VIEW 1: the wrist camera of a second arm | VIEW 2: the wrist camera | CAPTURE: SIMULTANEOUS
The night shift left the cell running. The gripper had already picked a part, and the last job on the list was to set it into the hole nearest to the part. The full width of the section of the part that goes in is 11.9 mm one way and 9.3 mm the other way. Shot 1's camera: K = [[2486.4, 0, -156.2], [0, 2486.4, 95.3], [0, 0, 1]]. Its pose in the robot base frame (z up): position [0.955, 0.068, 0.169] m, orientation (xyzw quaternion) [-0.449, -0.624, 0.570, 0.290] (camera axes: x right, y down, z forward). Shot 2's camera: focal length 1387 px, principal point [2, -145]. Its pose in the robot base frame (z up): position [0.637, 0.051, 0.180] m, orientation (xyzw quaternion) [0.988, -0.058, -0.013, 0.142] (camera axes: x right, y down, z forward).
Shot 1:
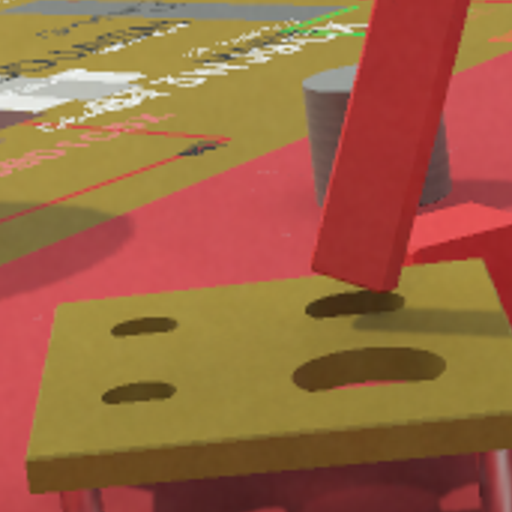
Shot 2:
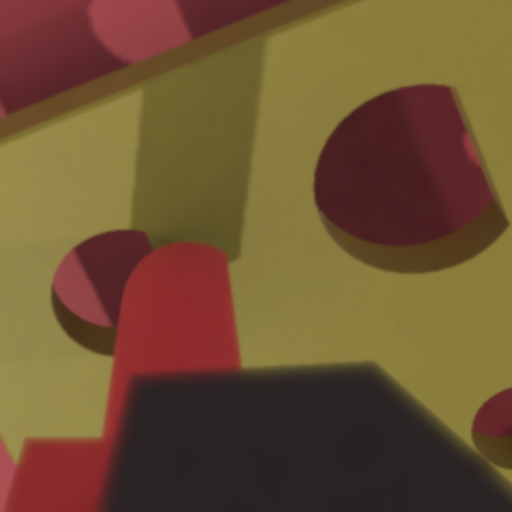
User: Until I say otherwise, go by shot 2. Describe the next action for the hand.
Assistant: Tilt the part's tail end 4 degrees to the right and 19 degrees further from the camera, pivoting on its tip. Twist it 20 degrees anticlockwise, as seen from its tail end. Move the part 6 mm to the left and 1 mm further from the camera. Then guide it straight in.
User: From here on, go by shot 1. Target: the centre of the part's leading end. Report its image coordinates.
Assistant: [352, 278]
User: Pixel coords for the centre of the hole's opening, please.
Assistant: [355, 305]
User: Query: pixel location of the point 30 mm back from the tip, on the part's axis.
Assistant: [406, 62]
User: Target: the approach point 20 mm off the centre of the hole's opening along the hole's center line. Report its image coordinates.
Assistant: [338, 162]
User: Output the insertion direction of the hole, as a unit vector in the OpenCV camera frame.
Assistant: [0.15, 0.97, 0.18]
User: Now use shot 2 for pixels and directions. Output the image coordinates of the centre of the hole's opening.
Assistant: [124, 294]
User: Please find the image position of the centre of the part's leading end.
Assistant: [190, 308]
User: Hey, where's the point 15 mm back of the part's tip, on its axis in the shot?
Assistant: [191, 365]
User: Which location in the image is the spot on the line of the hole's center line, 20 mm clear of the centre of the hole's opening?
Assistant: [143, 445]
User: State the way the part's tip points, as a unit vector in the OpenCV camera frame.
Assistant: [0.13, 0.04, 0.99]
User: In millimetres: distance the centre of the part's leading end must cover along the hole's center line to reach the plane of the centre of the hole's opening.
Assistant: 5 mm
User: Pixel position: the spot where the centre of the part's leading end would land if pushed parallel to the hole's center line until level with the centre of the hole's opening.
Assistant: [182, 273]
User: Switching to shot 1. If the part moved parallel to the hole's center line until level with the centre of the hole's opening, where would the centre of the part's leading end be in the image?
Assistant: [357, 317]
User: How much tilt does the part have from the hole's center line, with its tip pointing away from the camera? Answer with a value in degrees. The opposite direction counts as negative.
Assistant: 1
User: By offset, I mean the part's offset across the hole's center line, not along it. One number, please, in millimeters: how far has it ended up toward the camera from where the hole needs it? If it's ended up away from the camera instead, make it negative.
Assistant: +6 mm
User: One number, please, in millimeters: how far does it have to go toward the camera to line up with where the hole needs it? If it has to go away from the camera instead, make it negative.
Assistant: -6 mm
